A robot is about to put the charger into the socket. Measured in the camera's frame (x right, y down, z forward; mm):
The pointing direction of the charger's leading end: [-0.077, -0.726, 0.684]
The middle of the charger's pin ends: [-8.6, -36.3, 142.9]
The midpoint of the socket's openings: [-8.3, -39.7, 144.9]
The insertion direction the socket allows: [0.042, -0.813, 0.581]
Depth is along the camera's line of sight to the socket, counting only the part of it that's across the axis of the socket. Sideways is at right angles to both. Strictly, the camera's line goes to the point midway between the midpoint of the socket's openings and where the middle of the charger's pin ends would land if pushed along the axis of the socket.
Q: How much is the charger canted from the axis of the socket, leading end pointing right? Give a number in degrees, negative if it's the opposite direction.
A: -6
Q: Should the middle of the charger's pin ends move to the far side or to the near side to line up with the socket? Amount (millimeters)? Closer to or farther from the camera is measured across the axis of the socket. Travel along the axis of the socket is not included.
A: 0 mm
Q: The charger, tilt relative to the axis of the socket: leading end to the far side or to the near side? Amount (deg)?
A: Far side, 9°
